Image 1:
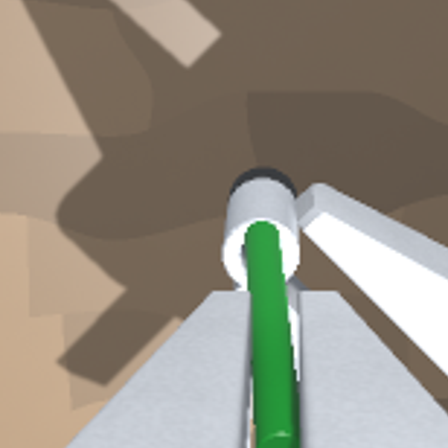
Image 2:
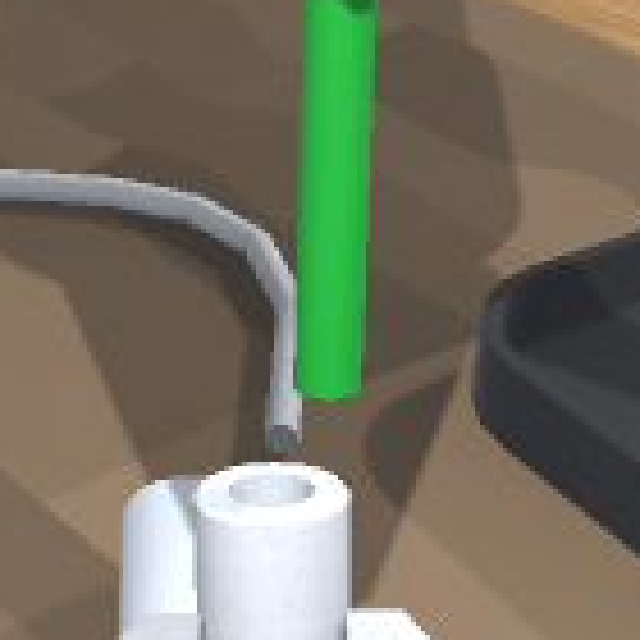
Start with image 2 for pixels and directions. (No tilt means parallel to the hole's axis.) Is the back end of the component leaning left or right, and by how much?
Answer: Right, 2°

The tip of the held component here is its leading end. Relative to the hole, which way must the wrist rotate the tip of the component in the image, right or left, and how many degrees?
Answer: Right, 2 degrees

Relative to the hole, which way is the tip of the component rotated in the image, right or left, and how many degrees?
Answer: Left, 2 degrees

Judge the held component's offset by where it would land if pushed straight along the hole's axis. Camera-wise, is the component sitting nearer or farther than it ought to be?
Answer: farther

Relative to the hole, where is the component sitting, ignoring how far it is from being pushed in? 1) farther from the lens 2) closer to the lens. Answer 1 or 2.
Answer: 1

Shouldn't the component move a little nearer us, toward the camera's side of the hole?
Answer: Yes

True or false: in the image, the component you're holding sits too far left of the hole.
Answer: False

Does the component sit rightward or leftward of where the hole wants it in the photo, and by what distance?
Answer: Rightward, 4.2 mm

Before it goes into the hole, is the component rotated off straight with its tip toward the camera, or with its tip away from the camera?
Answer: It's rotated with its tip away from the camera.
